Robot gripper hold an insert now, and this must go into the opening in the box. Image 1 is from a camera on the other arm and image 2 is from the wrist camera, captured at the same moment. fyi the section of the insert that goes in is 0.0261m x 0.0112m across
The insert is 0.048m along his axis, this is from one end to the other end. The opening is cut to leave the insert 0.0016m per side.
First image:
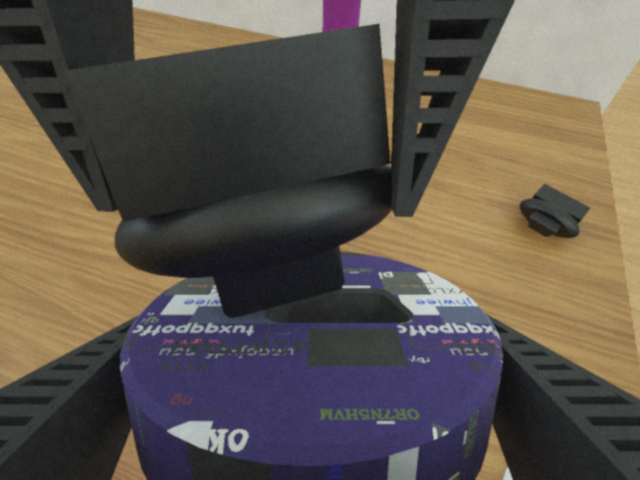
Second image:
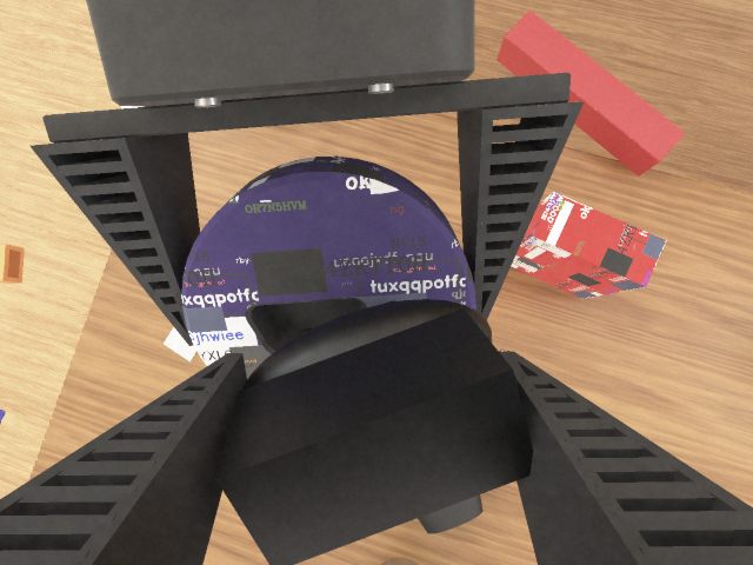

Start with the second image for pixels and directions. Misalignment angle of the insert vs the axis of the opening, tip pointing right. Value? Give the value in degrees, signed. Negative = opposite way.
-7.1

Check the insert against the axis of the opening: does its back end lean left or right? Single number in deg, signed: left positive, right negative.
-7.1

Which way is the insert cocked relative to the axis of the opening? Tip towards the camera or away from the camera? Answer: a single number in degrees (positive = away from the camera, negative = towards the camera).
+7.1

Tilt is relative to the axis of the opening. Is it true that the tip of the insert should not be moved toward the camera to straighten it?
No

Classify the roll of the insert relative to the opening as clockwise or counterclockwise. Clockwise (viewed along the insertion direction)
counterclockwise

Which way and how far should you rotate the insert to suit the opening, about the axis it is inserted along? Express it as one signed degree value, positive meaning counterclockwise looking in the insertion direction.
-13.7°

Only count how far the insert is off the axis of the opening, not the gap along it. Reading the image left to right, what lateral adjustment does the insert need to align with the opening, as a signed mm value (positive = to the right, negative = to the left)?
-12.0 mm

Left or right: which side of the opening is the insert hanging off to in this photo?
right

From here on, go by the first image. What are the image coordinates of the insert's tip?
(283, 291)

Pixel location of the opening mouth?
(338, 303)

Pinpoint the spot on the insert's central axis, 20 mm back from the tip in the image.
(264, 206)

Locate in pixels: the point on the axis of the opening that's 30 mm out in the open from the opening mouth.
(340, 166)

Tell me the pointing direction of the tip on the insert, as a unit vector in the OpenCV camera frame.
[0.15, 0.90, 0.40]

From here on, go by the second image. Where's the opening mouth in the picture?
(308, 328)

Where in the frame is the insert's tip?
(355, 334)

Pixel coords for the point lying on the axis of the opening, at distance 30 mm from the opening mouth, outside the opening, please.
(288, 409)

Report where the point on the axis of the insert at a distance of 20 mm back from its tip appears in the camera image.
(365, 376)

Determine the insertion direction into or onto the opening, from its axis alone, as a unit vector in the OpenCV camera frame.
[0.00, -0.44, 0.90]

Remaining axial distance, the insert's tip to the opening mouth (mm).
2.4 mm

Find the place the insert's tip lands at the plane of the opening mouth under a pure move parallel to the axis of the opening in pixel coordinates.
(355, 329)

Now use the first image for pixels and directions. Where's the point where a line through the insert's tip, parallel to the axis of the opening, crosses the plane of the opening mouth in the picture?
(283, 301)
